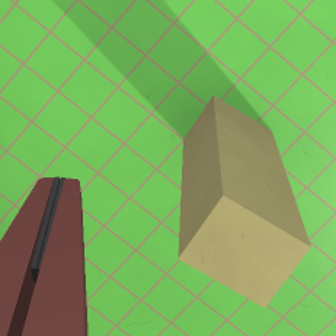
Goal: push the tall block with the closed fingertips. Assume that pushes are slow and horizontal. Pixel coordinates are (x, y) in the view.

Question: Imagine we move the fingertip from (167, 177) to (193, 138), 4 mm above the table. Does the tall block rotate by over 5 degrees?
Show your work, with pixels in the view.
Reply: In the view, it goes mostly up.
The center of mass is at (234, 182). Projected to the push's height, it's at (227, 137).
The push's line passes left of the center of mass.
Pushing up, left of the center of mass, turns it clockwise.
Answer: Yes
